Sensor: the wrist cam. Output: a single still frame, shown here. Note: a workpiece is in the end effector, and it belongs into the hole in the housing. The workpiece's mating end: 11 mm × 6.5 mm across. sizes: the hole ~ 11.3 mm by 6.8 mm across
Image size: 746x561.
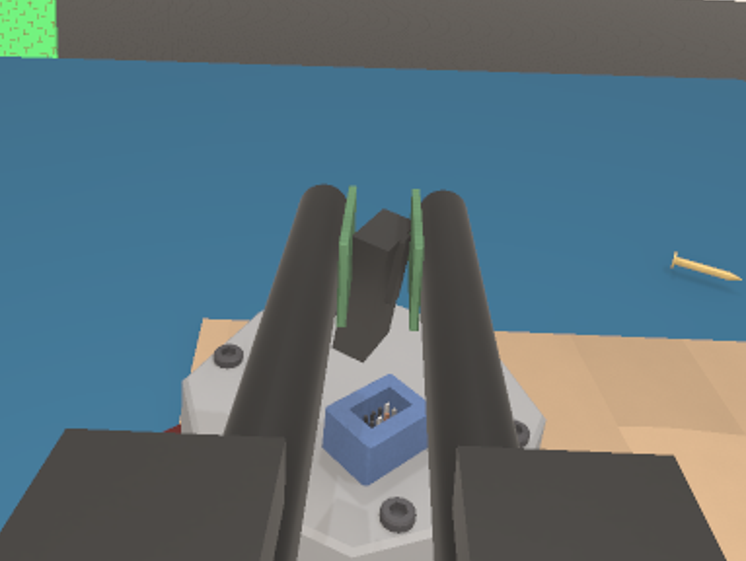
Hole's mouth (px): [381, 406]
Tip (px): [361, 341]
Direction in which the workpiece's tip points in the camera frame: [-0.19, 0.90, 0.38]
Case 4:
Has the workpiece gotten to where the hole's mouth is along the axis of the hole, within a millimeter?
No
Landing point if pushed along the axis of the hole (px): [351, 424]
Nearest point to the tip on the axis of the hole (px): [391, 326]
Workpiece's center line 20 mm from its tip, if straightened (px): [371, 247]
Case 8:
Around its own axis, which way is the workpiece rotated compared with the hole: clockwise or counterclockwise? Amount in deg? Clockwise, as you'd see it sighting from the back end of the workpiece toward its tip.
Counterclockwise, 21°
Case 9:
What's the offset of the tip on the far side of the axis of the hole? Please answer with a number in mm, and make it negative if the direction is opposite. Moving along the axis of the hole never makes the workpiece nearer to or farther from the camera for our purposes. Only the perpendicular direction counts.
-6
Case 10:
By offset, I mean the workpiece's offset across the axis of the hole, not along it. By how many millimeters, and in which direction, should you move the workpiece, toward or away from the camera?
6 mm away from the camera
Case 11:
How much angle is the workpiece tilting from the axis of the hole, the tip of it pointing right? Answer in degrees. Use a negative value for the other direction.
-5
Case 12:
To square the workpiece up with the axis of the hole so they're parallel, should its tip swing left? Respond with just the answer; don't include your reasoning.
No
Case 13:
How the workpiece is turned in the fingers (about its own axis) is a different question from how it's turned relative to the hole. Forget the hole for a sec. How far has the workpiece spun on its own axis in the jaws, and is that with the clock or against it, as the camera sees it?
25 degrees with the clock
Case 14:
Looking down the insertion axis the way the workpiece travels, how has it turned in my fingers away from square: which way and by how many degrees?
Clockwise, 25 degrees
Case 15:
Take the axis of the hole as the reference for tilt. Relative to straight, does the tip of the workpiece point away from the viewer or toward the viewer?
away
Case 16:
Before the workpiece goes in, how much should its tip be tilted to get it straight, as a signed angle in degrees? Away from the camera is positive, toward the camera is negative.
-2°
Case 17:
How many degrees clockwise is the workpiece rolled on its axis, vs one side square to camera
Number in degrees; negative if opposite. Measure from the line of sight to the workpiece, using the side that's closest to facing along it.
19
